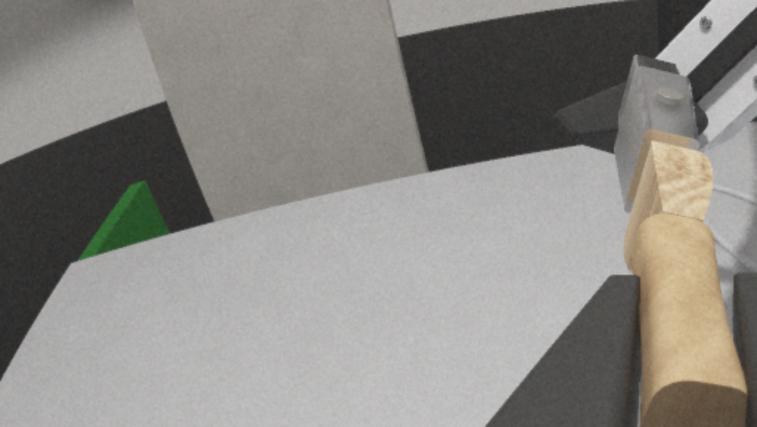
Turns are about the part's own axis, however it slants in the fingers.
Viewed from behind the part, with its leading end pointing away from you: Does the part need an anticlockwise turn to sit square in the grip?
Yes

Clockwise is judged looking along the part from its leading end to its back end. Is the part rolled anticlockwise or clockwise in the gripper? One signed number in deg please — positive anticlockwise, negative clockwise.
18

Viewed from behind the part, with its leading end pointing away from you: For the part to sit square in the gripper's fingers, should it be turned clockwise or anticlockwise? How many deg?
18° anticlockwise
